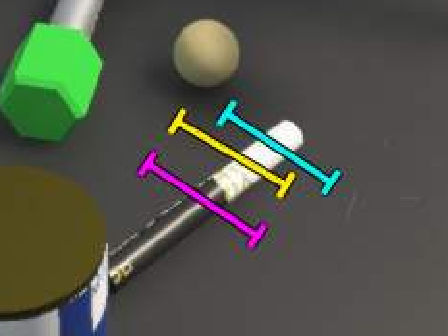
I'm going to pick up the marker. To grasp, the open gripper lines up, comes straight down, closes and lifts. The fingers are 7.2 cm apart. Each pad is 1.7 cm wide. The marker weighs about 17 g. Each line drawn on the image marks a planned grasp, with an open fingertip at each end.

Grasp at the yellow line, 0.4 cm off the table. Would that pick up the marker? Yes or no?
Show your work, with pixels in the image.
Open fingertips: (177, 121) and (285, 185)
Way in: clear.
The fingers overlap it by 1.2 cm from their tips.
Width at the pads: 1.7 cm
Once gripped, the pads press on it head-on.
Weight: about 17 g
Center of mass: (203, 202), 4.1 cm horizontally from the middle of where it's gripped
The pads can hold that.
Answer: Yes
